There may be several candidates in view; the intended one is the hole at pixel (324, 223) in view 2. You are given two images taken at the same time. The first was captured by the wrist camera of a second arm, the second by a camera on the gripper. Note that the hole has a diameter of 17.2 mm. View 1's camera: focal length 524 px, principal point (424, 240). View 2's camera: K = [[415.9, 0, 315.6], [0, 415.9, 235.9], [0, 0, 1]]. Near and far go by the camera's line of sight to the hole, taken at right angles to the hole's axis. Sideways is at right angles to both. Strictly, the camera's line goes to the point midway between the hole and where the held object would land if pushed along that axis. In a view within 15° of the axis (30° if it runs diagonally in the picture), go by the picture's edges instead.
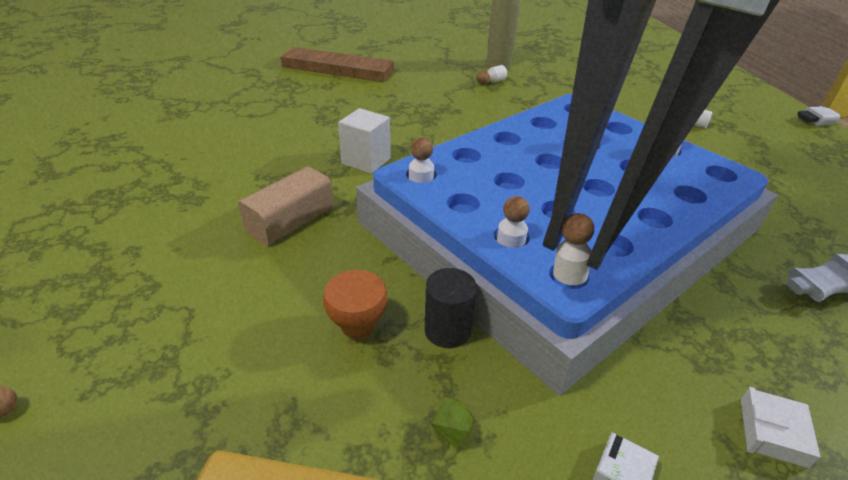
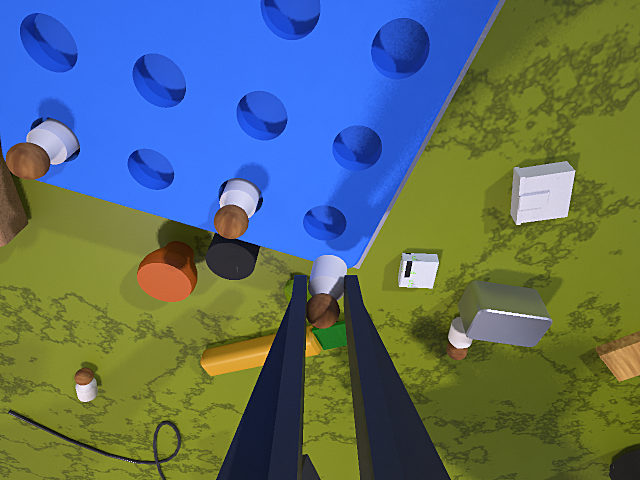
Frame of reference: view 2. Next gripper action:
Tilt the gripped item's back end 4 deg right, pivoting on its leading end. Move the gripped item 0.3 cm left and 1.3 cm closer to the camera. Then push it straight in.
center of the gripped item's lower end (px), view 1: (570, 274)
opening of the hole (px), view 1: (568, 275)
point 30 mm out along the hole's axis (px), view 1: (583, 220)
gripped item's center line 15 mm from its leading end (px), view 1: (575, 245)
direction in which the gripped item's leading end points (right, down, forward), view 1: [0.04, 0.80, 0.60]
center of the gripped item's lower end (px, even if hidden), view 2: (329, 267)
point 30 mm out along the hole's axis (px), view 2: (320, 275)
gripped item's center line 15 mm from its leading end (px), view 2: (325, 294)
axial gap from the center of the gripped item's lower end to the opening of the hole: 1.2 cm
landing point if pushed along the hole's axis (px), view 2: (330, 248)
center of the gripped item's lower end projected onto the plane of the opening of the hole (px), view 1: (564, 294)
